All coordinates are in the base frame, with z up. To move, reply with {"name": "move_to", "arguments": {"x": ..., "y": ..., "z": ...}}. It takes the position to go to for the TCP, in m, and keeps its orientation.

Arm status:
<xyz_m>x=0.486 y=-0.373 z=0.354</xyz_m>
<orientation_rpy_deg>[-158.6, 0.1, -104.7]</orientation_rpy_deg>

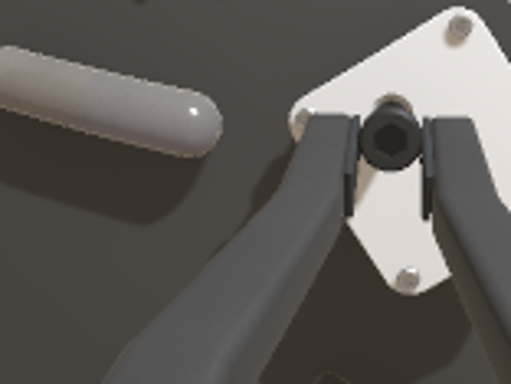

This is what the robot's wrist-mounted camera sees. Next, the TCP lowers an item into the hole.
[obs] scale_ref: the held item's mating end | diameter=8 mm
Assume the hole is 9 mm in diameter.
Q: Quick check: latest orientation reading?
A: [-158.6, 0.1, -104.7]
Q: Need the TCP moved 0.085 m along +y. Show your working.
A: Now at x=0.486 y=-0.373 z=0.354
Move by x=0.000 y=0.085 z=0.000
x: 0.486 + 0.000 = 0.486
y: -0.373 + 0.085 = -0.288
z: 0.354 + 0.000 = 0.354
Answer: {"name": "move_to", "arguments": {"x": 0.486, "y": -0.288, "z": 0.354}}
